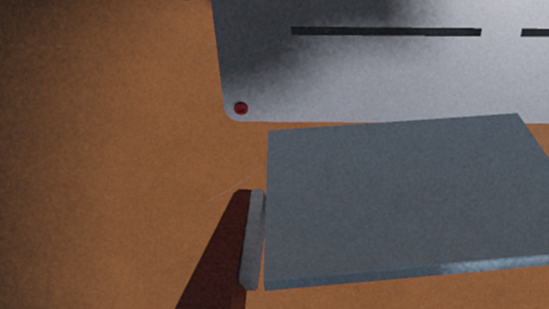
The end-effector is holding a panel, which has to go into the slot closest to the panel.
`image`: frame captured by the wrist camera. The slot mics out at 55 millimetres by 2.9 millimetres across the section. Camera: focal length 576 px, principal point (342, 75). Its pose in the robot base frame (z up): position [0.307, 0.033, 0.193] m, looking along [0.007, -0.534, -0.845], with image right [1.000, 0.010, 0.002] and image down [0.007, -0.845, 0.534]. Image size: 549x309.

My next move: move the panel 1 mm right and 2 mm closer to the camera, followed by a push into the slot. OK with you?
Not yet. That move goes the wrong way. Swing the panel's tail end 6 deg left and 4 deg farther from the camera, pivoting on its leading end. Move the panel 1 mm right and 2 mm farther from the camera. Then push it straight in.
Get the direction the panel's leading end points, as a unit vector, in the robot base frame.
[-0.09, -0.08, -0.99]
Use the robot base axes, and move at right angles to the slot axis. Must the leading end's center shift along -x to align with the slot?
no
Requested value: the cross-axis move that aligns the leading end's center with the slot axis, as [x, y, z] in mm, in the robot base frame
[1.5, -2.0, 0.0]
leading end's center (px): (394, 125)
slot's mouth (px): (386, 31)
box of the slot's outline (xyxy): [290, 26, 482, 36]
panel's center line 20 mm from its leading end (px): (413, 183)
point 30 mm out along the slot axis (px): (394, 89)
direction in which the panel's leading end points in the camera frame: [-0.10, -0.46, 0.88]
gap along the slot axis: 47 mm
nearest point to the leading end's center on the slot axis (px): (401, 133)
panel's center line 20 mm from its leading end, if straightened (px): (402, 190)
